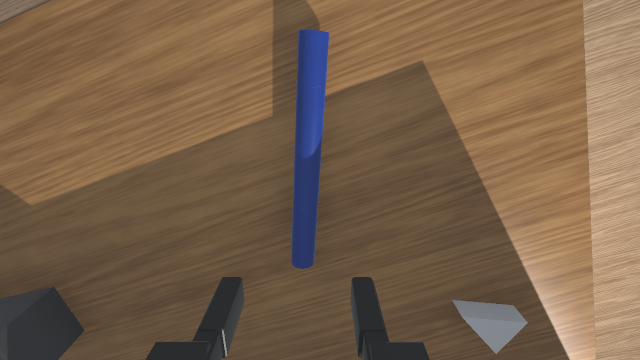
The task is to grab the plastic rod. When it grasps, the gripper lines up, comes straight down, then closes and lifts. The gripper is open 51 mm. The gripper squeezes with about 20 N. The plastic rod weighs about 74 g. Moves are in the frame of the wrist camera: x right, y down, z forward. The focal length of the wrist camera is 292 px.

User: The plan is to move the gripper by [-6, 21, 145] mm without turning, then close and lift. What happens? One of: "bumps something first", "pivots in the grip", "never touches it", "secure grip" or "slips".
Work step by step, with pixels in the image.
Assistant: Open fingertips: [276, 255] and [329, 256]
Their height above the table: 11 mm
Way in: clear.
The fingers overlap it by 12 mm from their tips.
Width at the pads: 23 mm
Once gripped, the pads press on it head-on.
Weight: about 74 g
Center of mass: [307, 162], 97 mm horizontally from the middle of where it's gripped
The pads can hold that.
Answer: secure grip

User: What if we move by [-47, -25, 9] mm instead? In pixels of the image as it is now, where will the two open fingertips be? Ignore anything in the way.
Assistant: [155, 233] and [255, 233]

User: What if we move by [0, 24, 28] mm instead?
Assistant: [256, 313] and [345, 313]
